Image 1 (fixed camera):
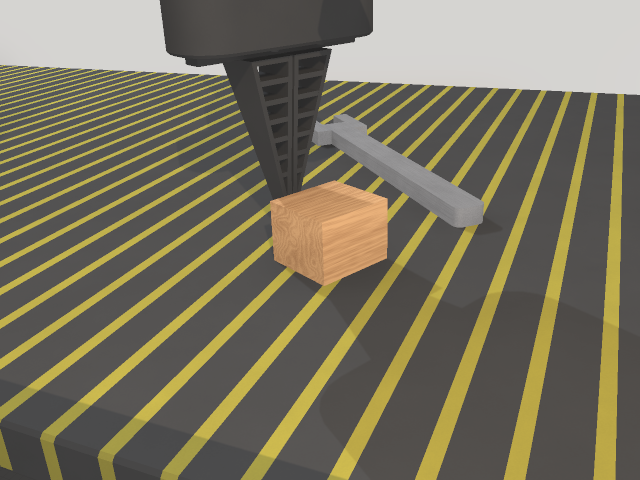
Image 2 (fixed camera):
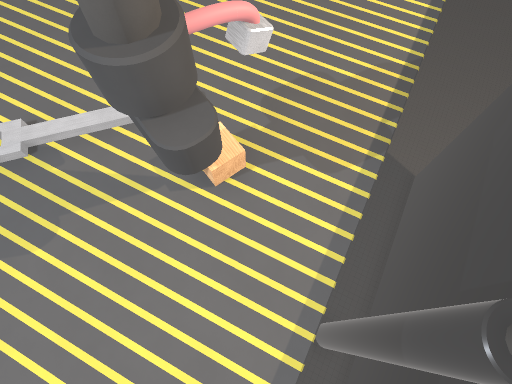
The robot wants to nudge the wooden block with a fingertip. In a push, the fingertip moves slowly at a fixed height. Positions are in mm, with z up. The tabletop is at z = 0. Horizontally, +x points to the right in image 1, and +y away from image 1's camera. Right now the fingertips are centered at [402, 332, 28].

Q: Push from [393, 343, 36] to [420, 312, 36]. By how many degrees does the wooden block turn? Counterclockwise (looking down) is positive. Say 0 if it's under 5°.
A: 0
